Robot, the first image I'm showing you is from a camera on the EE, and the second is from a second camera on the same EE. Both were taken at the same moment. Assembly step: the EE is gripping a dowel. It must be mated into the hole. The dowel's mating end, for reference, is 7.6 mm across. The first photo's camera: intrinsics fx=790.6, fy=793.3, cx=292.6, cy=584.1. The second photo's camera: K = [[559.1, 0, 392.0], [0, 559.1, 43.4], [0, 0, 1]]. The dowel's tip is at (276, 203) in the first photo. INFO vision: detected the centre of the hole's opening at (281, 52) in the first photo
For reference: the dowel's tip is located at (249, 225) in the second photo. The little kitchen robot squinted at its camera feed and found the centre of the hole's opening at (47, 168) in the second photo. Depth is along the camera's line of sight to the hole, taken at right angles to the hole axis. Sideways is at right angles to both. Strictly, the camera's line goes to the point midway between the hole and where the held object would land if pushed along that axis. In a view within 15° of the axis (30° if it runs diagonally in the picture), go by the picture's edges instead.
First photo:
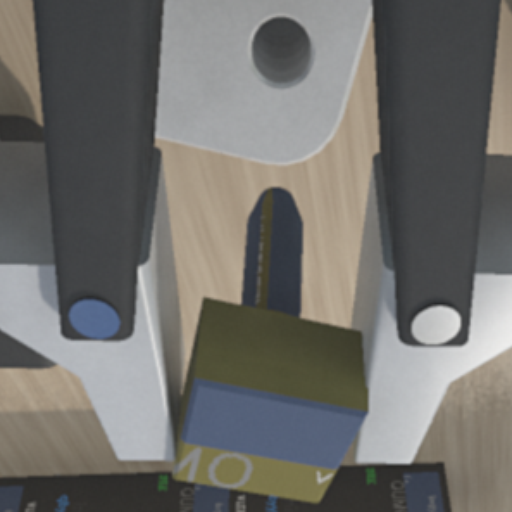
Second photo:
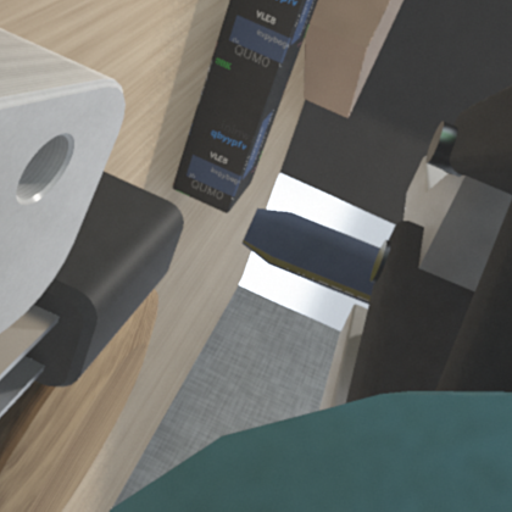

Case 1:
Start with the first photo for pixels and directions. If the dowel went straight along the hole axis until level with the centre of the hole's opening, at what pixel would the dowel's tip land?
(276, 104)

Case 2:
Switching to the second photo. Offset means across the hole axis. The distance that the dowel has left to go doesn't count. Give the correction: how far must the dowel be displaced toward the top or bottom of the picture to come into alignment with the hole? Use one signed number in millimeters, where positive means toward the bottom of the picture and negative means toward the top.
+4.0 mm

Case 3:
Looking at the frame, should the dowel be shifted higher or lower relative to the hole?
Lower

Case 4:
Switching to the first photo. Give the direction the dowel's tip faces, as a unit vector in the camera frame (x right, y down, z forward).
[0.03, -0.90, 0.44]

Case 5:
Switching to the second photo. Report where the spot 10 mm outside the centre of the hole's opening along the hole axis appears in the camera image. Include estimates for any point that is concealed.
(116, 200)

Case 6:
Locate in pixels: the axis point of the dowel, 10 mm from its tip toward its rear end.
(314, 251)

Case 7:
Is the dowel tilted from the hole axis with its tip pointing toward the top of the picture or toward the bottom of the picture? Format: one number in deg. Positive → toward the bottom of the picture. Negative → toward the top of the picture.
3

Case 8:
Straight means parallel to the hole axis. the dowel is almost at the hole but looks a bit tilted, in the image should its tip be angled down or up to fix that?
its tip should be angled up.

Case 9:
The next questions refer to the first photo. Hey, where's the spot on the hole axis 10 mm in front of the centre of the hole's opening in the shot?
(281, 86)

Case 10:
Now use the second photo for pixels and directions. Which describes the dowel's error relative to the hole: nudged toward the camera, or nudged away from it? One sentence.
It's nudged away from the camera.

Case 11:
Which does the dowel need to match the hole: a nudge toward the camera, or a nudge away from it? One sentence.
It needs a nudge toward the camera.

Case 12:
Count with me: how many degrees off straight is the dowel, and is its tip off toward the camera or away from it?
6 degrees, toward the camera.

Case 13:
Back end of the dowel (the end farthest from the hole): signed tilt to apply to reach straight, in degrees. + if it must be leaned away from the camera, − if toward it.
-6°

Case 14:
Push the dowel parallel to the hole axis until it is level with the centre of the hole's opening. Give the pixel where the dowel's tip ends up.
(83, 149)

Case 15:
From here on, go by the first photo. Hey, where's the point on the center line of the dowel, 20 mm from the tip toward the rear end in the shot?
(270, 312)

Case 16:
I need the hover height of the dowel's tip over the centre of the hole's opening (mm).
26.2 mm

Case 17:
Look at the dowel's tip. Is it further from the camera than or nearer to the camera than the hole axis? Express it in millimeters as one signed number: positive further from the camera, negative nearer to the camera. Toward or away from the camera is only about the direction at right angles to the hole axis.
7.2

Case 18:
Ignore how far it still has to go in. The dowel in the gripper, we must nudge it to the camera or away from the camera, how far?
To the camera, 7.2 mm.
